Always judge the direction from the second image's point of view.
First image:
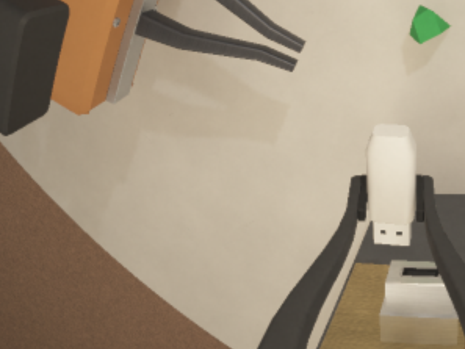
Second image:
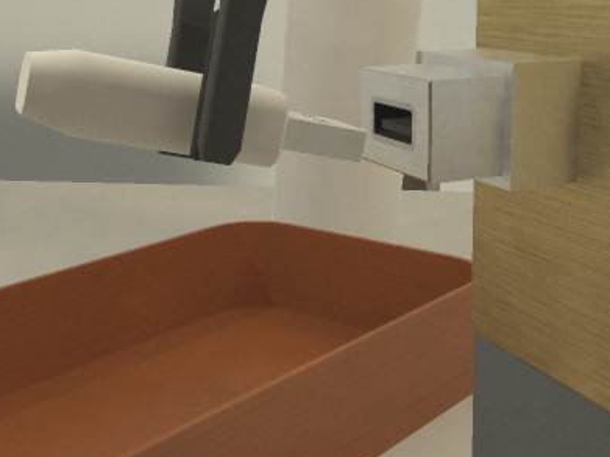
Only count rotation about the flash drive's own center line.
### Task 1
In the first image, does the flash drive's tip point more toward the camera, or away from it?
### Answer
away
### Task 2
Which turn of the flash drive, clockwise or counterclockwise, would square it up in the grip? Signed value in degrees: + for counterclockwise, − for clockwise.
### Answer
7
